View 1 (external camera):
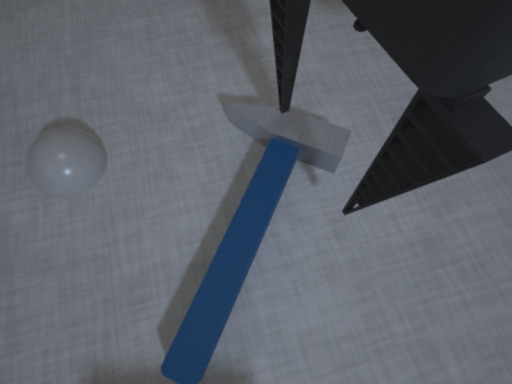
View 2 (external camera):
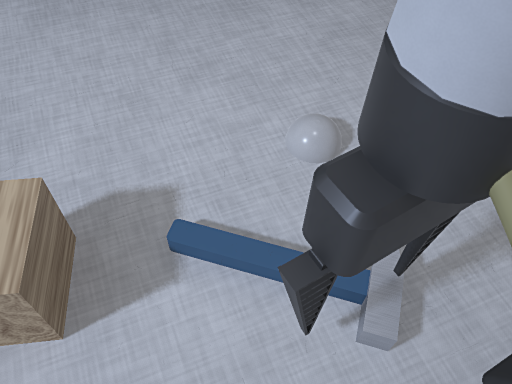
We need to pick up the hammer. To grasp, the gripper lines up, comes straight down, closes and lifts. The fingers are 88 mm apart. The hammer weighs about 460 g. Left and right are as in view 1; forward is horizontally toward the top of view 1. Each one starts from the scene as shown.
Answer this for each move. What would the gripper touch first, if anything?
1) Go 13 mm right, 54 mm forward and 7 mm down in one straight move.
Nothing
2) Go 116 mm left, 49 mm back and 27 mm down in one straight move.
The hammer
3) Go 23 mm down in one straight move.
The hammer
